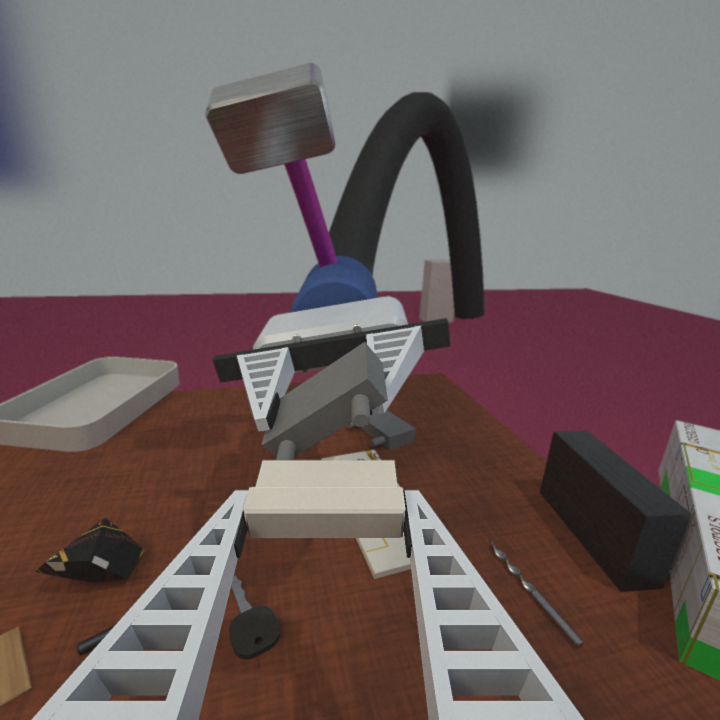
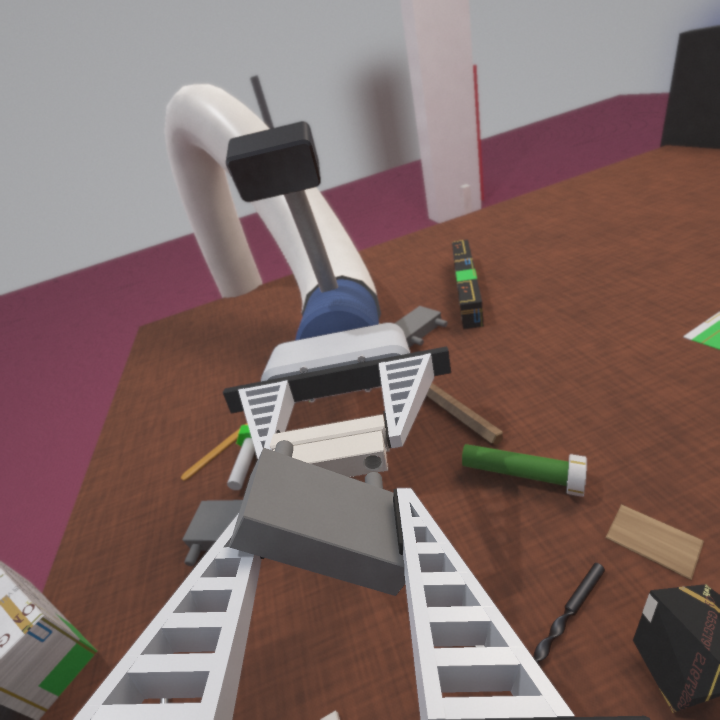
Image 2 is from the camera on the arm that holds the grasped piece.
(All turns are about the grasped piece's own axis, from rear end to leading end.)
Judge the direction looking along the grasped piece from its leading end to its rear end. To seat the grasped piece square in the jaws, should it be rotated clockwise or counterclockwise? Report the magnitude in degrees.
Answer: clockwise, 27°
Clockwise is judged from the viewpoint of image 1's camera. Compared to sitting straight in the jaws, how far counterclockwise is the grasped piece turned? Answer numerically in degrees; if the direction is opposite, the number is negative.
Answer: 27
